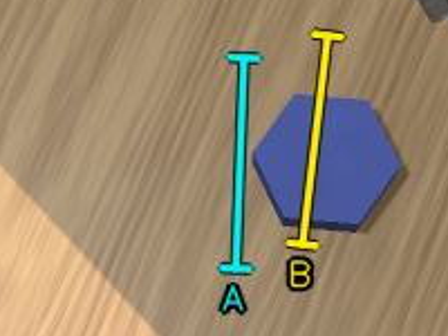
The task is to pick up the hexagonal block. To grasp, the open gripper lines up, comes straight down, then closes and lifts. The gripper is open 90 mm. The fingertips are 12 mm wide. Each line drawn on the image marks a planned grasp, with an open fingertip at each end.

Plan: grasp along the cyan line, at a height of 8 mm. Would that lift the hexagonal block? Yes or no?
No
